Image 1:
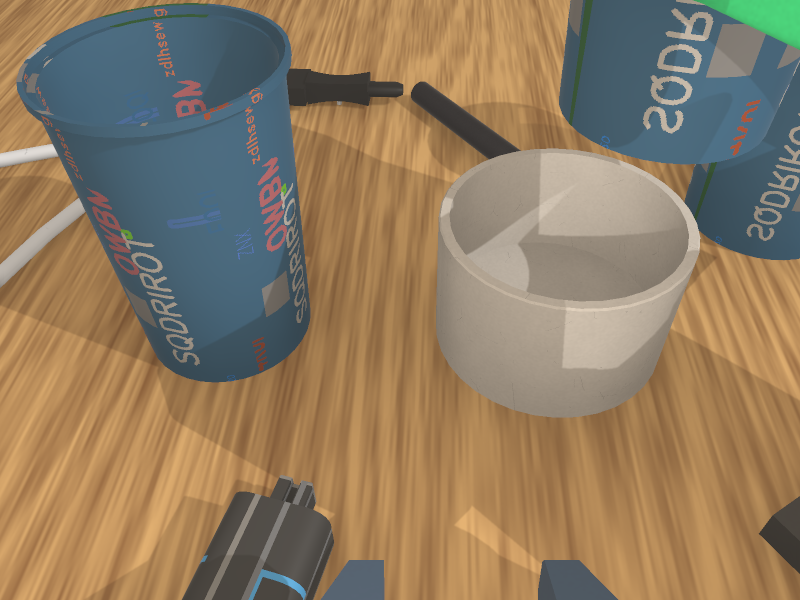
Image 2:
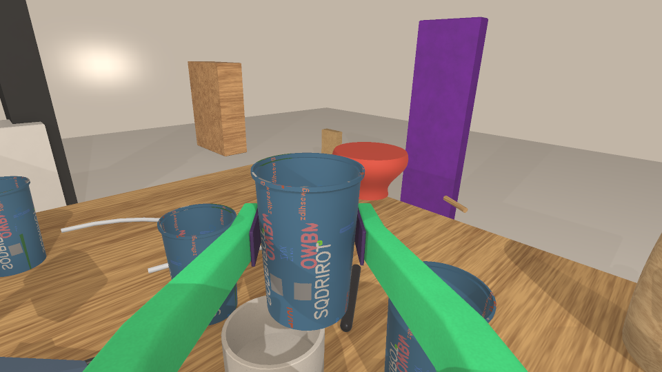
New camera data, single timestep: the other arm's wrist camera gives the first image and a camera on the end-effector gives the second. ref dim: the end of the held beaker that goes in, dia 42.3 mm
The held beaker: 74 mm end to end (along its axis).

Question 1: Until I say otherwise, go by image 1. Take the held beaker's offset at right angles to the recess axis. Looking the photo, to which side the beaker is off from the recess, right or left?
Right
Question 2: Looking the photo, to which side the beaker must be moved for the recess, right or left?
Left
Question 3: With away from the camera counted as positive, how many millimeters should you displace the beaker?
-14.5 mm
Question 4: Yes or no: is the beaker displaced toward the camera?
No
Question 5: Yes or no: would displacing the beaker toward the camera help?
Yes
